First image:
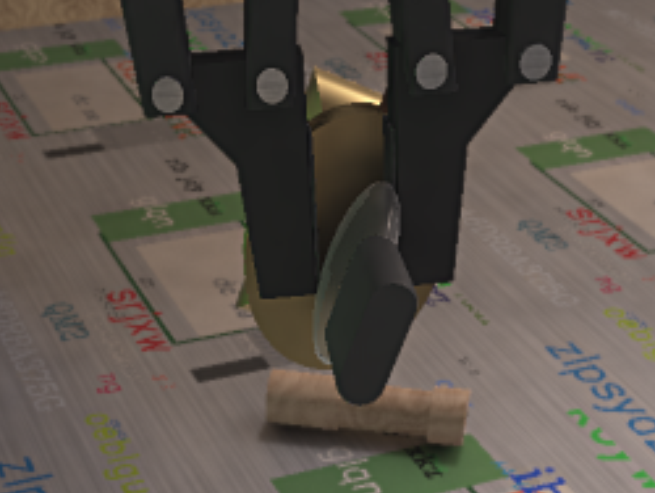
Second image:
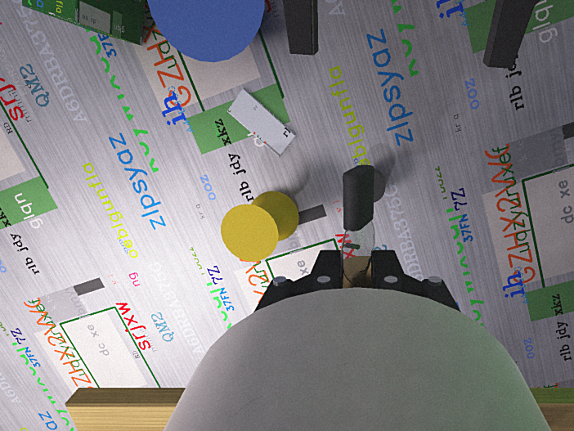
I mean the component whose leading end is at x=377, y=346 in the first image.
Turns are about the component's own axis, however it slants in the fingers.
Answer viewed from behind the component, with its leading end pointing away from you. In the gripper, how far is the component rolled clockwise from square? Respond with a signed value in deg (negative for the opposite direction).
-24

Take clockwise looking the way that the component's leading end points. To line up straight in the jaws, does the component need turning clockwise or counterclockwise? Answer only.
clockwise
